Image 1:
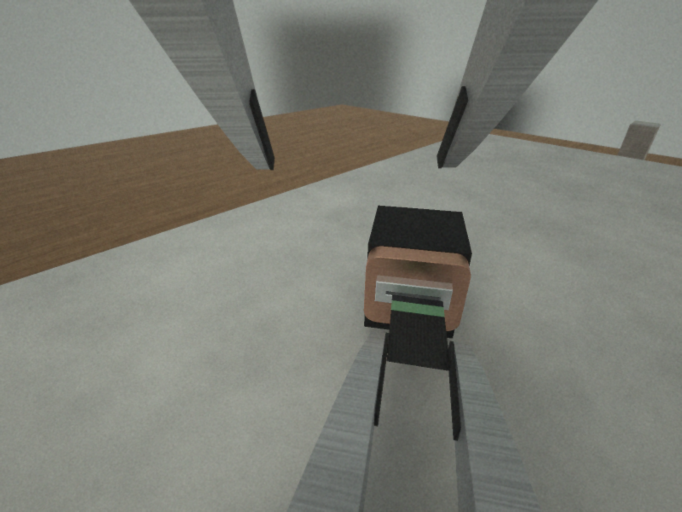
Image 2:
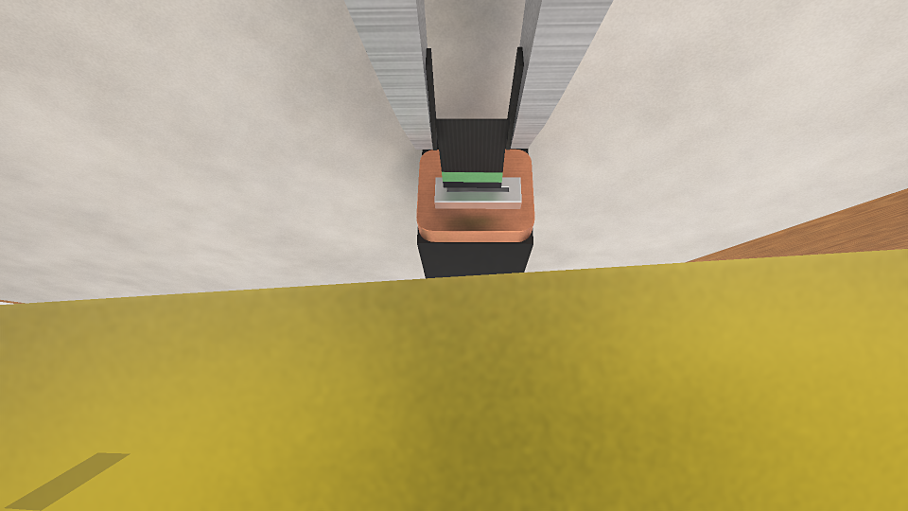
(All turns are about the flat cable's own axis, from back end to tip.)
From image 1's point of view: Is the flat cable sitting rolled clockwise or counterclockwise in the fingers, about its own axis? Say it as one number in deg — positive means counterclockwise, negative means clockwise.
-3

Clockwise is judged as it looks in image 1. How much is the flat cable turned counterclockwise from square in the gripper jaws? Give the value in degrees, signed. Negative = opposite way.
-3

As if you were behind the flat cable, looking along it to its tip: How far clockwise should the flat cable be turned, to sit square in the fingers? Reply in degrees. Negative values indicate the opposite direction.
-3

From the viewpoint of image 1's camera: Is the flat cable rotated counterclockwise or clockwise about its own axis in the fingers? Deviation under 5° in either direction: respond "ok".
ok
